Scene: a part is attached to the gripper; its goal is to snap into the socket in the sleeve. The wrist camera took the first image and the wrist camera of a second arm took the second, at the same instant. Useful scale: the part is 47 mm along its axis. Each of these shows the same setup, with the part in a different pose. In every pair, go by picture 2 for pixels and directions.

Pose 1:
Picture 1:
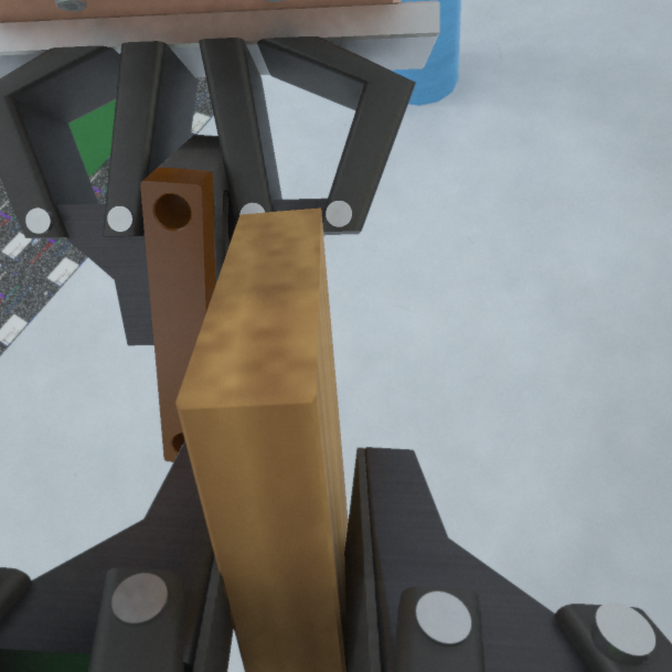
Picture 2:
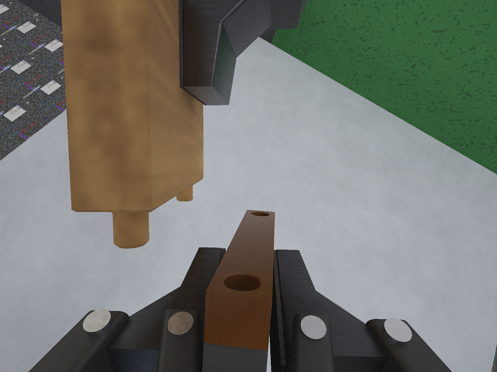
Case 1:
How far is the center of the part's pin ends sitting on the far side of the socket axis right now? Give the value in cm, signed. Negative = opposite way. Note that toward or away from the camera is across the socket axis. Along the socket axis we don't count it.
+0.6
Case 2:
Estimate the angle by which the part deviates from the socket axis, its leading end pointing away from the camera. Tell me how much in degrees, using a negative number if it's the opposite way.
-2
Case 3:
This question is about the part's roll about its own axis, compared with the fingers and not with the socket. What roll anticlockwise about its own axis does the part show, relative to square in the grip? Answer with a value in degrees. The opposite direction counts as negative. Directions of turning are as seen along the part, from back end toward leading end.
+8
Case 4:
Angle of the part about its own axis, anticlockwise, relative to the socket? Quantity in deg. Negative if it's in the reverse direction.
+8
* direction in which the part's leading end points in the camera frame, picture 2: [-0.01, 0.99, 0.10]
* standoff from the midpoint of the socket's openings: 0.3 cm

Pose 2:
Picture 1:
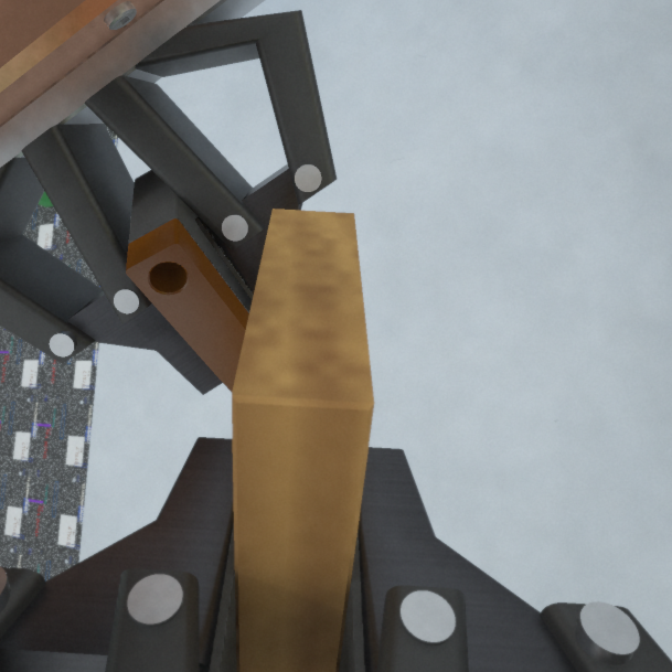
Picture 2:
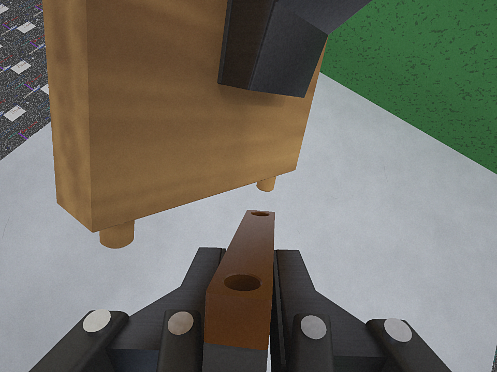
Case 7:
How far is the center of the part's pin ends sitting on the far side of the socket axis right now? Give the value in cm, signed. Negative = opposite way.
+0.2
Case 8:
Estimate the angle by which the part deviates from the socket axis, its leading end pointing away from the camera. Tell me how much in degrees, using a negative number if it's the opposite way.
+13
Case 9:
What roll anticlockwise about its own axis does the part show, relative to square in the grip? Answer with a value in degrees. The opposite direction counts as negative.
0
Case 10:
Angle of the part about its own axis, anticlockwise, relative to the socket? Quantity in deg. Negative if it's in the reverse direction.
-29
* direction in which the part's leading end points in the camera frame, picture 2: [-0.17, 0.92, 0.35]
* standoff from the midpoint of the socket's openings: 0.6 cm
